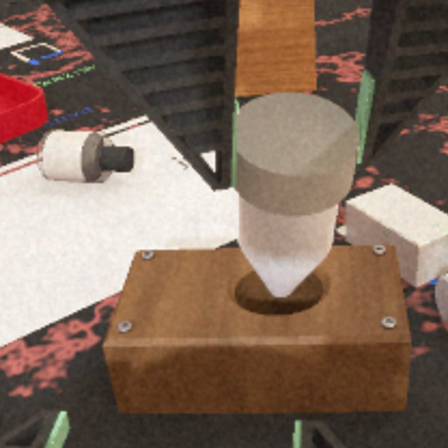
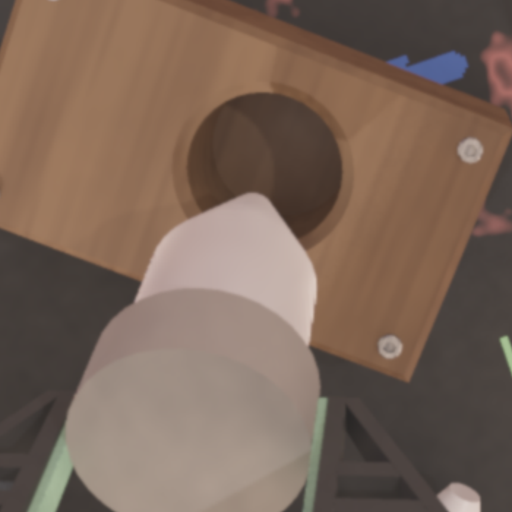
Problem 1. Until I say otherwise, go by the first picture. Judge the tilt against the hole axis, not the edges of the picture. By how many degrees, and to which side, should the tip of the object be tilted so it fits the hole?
5° to the right
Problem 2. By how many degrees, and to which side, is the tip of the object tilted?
5° to the left
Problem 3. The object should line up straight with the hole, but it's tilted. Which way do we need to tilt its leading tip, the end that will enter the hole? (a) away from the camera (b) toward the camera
b
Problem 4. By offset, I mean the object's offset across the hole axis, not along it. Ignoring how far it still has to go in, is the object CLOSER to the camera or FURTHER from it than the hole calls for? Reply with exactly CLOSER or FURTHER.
CLOSER
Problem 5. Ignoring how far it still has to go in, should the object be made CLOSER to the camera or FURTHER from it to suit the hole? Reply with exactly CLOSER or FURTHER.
FURTHER
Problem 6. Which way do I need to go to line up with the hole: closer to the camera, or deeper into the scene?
Deeper into the scene.
